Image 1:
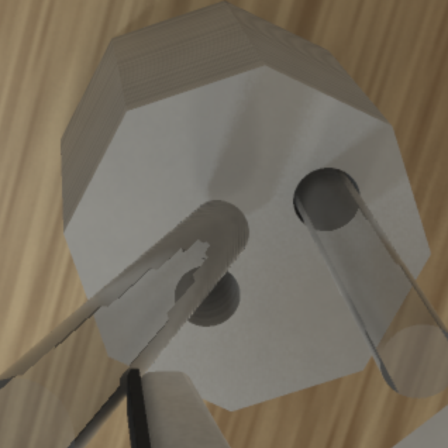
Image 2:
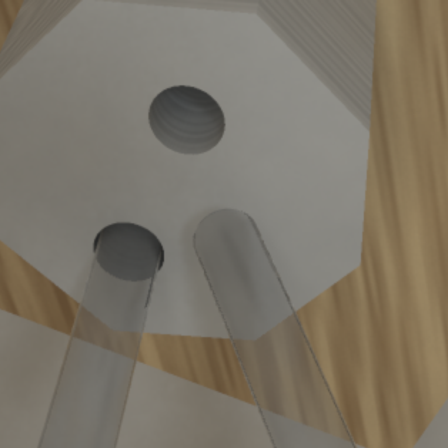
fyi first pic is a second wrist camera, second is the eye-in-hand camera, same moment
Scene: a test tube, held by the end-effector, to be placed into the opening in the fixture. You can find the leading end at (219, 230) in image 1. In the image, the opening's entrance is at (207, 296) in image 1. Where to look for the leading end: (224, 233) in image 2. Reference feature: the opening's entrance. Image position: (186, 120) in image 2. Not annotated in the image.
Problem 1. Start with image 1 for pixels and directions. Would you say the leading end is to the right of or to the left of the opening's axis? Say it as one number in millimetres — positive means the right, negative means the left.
5.0
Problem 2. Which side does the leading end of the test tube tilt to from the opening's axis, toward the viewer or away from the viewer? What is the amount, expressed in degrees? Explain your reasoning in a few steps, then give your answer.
Leading end at (219, 230)
50 mm back along its center line: (152, 299)
If it were straight, that would be at (270, 381)
The difference has a component of 100.3 px toward the viewer
At about 7.46 px/mm, that's 100.3 / 7.46 = 13.4 mm
Its rear end leans asin(13.4 / 50) = 16° that way, so its leading end points away from the viewer
So: away, 16 deg
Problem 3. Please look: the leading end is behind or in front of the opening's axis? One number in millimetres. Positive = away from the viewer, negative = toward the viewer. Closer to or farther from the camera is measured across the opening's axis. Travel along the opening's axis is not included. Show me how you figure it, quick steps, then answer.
Image 1: leading end at (219, 230), opening at (207, 296)
Image 2: leading end at (224, 233), opening at (186, 120)
Let g be the gap along the axis, d the offset away from image 1's camera, and s the offset to the right in image 1
s ≈ 5.0 mm
In image 1 it looks -9.5 mm out along the axis: 0.43 g + 0.9 d - 0.02 s = -9.5
In image 2 it looks 14.2 mm out along the axis: 0.5 g - 0.47 d + 0.72 s = 14.2
Solving: g = 7.9 mm, d = -14.2 mm
So: -14.2
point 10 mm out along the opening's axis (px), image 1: (214, 322)
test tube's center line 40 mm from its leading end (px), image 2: (300, 414)
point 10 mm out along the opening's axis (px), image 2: (178, 156)
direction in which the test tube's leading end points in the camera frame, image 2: [-0.34, -0.72, 0.61]
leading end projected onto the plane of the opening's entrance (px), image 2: (229, 204)
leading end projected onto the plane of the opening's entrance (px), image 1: (213, 212)
